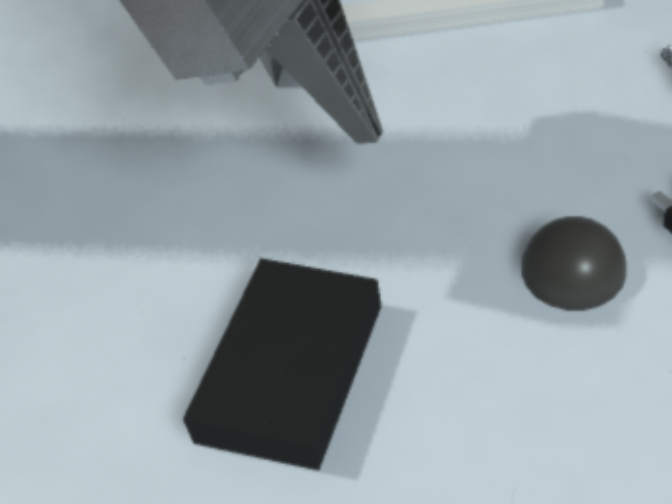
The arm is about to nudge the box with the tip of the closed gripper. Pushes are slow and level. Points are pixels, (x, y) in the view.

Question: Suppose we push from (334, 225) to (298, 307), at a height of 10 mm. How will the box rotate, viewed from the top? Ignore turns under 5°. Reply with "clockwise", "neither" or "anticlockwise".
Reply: neither
